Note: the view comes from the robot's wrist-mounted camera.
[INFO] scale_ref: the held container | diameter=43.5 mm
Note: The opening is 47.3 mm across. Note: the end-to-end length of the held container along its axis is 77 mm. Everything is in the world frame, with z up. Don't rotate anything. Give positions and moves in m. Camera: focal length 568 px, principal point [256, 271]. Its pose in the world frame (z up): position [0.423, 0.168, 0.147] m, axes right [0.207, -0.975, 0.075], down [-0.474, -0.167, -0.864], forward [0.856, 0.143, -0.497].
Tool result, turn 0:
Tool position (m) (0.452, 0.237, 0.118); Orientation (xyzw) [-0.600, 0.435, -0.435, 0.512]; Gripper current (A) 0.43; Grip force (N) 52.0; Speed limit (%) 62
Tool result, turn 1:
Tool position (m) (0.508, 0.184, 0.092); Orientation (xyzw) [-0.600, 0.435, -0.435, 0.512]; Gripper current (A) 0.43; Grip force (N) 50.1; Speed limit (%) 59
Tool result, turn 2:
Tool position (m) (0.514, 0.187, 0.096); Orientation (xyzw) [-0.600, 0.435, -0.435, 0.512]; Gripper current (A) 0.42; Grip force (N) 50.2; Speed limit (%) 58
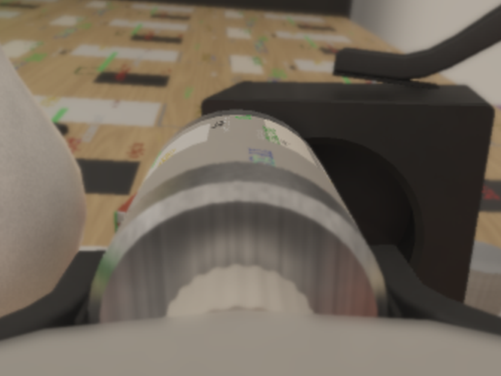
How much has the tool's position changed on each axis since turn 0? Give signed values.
(0.062, -0.050, -0.022)
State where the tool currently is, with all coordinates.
(0.514, 0.187, 0.096)
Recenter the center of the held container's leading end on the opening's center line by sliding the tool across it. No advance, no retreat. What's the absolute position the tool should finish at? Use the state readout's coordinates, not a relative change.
(0.513, 0.166, 0.087)
